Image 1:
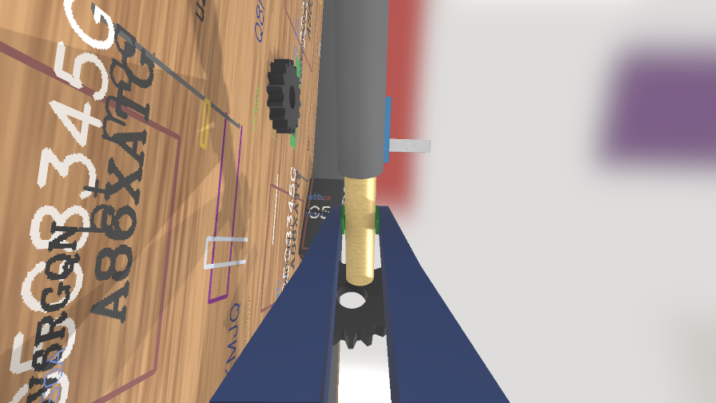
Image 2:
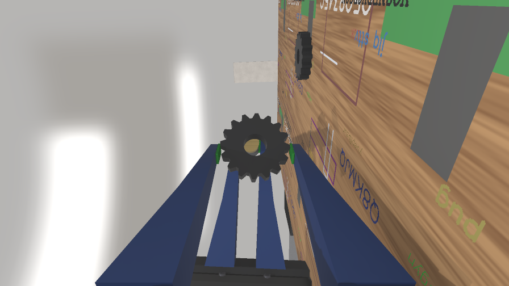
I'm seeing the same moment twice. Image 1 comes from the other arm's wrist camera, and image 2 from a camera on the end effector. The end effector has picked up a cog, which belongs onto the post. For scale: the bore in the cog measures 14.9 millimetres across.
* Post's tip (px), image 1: (359, 276)
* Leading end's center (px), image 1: (351, 294)
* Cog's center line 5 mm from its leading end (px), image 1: (351, 300)
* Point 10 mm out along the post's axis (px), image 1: (359, 293)
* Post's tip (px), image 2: (249, 142)
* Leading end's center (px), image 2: (254, 149)
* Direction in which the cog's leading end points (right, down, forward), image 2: [-0.04, 0.34, 0.94]
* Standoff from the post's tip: 6.8 mm
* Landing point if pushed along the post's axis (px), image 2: (254, 149)
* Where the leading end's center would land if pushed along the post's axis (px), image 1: (351, 283)

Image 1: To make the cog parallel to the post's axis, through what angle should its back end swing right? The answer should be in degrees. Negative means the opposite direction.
1.5

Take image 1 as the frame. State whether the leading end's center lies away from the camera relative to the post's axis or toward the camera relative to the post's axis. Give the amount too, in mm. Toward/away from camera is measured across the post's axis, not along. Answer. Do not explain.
Toward, 4.9 mm

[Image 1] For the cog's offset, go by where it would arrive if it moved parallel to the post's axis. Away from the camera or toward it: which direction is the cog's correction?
Away from the camera.

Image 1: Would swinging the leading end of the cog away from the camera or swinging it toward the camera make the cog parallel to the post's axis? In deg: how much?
Away, 17.2 degrees

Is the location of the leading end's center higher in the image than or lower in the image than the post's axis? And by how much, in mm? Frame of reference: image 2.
Lower, 5.1 mm
